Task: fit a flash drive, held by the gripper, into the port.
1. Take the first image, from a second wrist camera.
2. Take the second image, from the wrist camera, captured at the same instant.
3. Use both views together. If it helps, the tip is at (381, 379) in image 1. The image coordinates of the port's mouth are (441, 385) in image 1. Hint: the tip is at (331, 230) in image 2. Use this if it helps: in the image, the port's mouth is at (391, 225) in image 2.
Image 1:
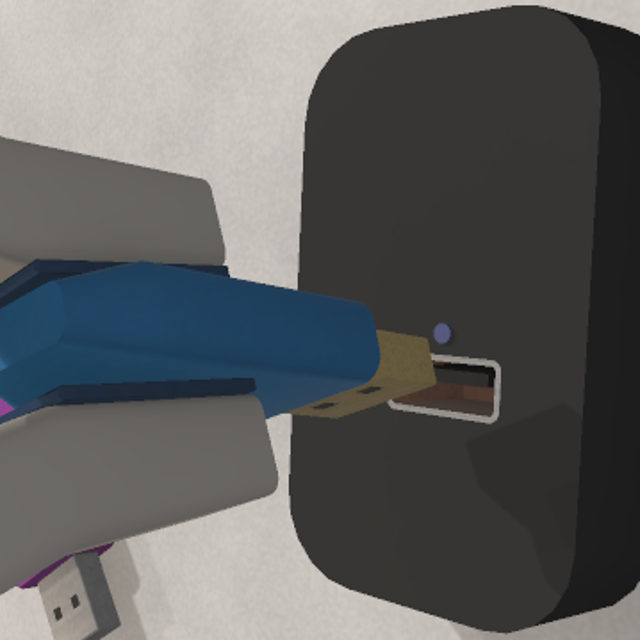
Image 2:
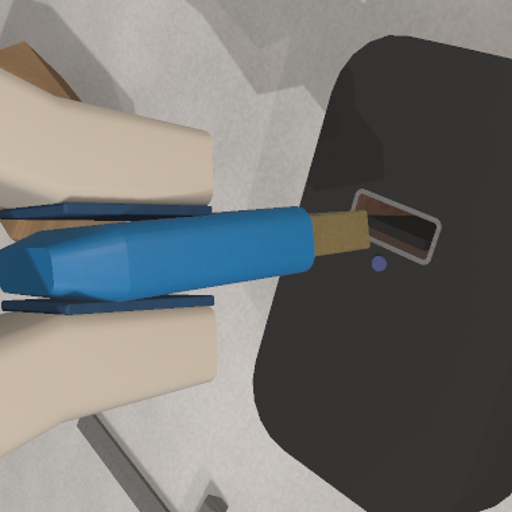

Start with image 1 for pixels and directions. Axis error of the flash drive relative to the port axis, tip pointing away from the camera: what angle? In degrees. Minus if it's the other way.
3
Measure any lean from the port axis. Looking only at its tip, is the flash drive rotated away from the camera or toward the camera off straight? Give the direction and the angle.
Away from the camera, 3°
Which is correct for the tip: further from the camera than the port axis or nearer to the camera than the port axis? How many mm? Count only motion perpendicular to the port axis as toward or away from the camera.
1 mm nearer
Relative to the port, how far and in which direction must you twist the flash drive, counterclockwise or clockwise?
Twist it 22° clockwise.
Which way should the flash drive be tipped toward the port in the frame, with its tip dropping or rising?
rising
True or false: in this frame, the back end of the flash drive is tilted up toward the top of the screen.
True
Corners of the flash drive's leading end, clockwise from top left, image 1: (328, 374), (428, 337), (438, 384), (336, 419)
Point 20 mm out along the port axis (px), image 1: (301, 393)
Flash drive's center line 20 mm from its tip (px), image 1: (232, 360)
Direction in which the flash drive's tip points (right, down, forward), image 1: [0.76, 0.11, 0.64]
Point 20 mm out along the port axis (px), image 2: (285, 224)
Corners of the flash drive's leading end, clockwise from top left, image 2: (295, 214), (368, 209), (371, 248), (298, 249)
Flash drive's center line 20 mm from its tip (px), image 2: (203, 247)
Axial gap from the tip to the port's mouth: 10 mm
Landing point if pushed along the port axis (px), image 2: (383, 230)
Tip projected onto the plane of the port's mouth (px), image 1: (449, 376)
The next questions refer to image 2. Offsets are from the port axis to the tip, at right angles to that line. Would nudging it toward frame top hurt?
No
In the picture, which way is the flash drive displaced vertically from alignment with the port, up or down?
Down
